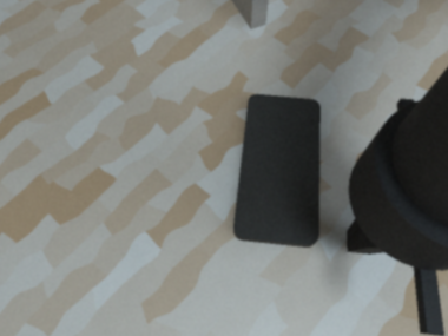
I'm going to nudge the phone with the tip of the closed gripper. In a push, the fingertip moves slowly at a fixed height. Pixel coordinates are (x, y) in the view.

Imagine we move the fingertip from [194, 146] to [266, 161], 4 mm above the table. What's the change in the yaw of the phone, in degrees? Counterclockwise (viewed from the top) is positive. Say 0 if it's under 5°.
0

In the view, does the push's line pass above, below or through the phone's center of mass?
Through it

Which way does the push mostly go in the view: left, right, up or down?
right
